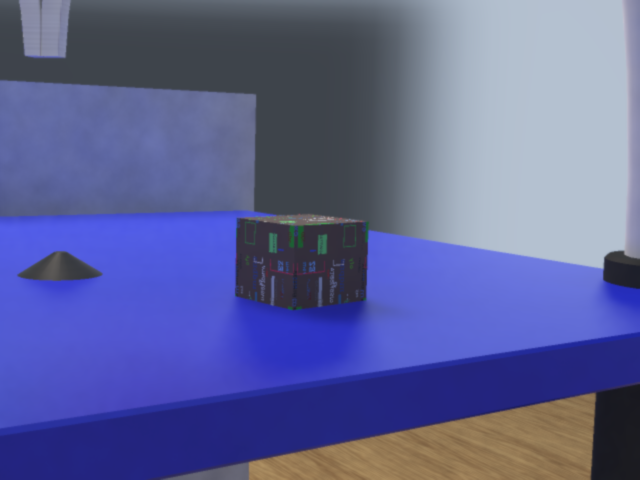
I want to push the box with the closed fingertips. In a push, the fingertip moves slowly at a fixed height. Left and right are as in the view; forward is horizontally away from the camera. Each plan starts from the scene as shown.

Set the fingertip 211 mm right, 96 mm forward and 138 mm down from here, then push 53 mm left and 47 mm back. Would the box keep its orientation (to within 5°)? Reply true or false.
false

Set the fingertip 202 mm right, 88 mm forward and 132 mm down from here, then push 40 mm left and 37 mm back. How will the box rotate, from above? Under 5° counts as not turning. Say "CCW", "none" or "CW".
CW

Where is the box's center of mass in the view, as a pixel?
(301, 259)

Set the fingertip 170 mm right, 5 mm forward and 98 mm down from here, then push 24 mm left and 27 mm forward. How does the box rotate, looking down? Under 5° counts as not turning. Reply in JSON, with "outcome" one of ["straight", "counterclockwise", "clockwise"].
{"outcome": "clockwise"}

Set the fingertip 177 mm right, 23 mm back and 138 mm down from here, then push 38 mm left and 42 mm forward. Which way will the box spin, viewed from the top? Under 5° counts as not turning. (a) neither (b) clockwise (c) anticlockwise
b

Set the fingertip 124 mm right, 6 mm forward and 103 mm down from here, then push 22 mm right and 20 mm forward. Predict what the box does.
It slides, and turns counterclockwise by about 20° (seen from above).

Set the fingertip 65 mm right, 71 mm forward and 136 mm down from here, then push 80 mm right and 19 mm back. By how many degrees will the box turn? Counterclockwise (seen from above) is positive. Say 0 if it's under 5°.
22

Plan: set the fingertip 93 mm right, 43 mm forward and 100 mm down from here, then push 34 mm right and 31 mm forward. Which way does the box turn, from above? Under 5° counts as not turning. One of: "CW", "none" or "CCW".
CW

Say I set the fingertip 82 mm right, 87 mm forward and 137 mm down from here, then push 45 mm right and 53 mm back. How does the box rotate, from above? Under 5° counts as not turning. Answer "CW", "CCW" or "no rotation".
CCW

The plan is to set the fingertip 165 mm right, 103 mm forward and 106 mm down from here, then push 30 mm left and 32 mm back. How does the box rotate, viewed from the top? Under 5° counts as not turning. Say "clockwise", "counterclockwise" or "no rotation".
counterclockwise

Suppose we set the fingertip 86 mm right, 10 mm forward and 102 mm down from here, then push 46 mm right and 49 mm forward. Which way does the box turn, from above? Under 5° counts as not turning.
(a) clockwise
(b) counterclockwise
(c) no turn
a

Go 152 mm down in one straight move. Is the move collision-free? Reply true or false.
false
